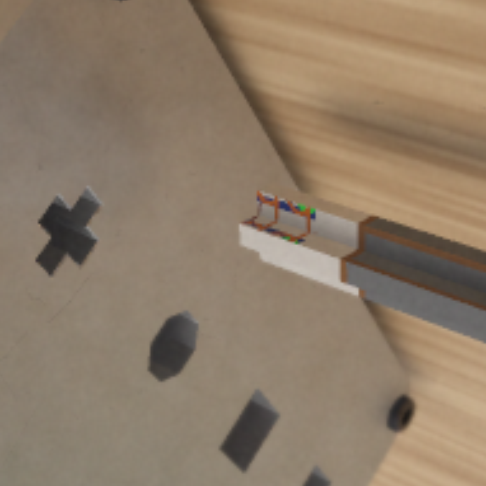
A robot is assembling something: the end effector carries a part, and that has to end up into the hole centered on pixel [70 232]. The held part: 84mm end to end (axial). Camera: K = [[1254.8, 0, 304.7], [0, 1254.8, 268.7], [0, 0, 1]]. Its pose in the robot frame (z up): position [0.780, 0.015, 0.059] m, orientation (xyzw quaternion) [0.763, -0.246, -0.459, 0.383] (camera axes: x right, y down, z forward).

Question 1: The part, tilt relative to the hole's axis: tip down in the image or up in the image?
down

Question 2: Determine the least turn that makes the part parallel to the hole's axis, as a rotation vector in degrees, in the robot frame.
[0, 0, -7]

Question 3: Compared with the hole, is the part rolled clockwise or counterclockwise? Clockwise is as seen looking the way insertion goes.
clockwise

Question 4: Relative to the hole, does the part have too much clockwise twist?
Yes.

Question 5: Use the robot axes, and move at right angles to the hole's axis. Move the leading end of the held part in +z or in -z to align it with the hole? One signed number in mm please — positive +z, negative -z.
+14.5

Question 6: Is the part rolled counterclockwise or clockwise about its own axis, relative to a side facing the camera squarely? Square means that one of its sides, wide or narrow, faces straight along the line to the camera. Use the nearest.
counterclockwise

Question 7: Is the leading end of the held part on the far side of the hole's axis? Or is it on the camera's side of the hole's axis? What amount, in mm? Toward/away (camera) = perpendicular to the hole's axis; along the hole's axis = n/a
17.1 mm to the far side

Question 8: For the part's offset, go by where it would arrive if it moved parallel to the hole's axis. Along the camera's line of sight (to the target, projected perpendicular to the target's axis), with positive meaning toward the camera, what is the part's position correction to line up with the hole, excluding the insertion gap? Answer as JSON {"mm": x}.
{"mm": 17.1}

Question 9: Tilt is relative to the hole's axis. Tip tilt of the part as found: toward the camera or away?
As found, the tip is tilted 7° away from the camera.

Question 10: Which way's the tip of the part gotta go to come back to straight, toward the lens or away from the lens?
Toward

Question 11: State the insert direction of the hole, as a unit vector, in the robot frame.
[-0.80, 0.60, 0.00]

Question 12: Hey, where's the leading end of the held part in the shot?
[266, 221]

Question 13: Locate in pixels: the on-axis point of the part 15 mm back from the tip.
[368, 256]

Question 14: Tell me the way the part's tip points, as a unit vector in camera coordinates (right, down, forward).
[-0.75, -0.28, 0.60]

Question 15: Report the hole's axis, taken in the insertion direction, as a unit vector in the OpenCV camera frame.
[-0.80, -0.33, 0.49]

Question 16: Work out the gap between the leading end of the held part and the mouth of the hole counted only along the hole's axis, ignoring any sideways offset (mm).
11.7

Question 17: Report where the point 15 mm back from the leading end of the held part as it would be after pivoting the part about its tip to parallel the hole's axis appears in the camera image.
[374, 264]

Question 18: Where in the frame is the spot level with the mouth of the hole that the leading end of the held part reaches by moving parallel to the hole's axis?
[189, 190]
